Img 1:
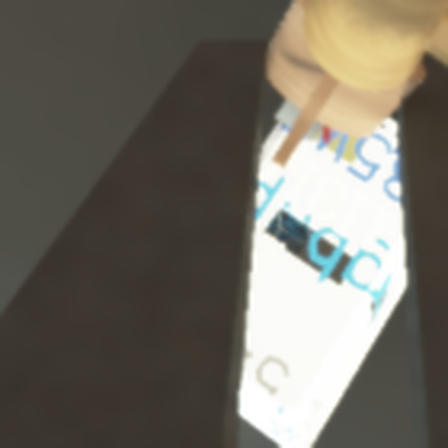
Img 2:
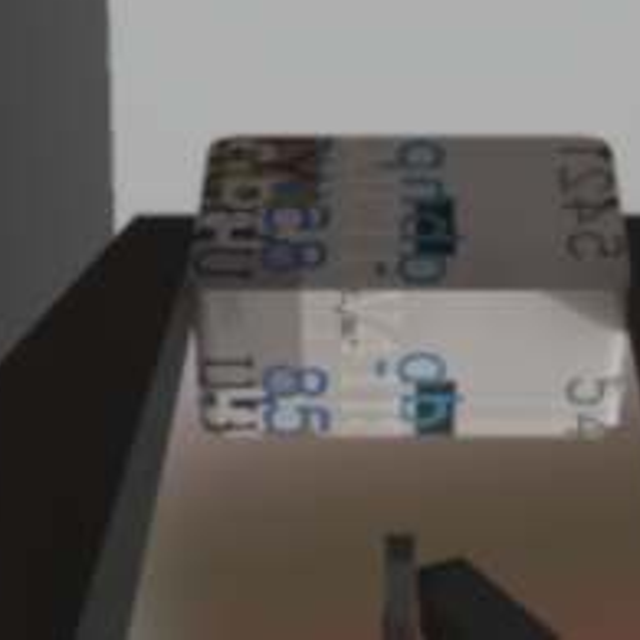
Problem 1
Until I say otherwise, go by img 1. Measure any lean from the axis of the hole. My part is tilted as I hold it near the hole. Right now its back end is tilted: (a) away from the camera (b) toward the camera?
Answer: b
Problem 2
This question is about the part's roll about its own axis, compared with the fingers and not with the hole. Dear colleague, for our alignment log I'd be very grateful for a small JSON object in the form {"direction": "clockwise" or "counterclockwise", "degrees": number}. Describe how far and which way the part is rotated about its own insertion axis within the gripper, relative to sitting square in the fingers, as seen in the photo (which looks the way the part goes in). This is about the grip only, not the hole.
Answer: {"direction": "clockwise", "degrees": 31.4}
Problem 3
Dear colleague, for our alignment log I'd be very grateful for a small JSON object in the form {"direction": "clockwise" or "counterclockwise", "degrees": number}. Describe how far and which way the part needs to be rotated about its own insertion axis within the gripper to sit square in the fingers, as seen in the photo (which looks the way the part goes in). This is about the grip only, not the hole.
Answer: {"direction": "counterclockwise", "degrees": 31.4}
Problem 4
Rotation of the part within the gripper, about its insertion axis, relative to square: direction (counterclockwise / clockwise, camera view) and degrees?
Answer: clockwise, 31.4°
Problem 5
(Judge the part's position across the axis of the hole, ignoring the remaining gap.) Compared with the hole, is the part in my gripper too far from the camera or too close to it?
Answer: It's too far from the camera.
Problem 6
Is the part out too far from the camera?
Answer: Yes
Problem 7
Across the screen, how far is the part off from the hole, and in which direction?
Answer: 1.3 mm to the right
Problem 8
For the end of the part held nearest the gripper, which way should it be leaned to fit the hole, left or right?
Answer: left
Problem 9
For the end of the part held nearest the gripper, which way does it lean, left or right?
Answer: right
